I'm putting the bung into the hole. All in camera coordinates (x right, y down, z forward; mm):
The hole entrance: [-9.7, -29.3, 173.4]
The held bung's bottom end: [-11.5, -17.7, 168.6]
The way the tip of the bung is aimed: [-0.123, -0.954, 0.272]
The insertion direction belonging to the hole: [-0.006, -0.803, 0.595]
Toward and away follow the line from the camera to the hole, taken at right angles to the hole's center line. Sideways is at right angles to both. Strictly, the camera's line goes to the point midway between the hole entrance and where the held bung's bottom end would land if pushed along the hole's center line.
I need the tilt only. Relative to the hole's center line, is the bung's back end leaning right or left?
Right
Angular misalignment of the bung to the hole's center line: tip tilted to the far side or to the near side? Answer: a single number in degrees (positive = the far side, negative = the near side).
-20
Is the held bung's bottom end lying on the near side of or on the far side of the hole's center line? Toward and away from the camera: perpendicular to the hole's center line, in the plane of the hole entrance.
Far side
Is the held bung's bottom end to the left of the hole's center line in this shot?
Yes
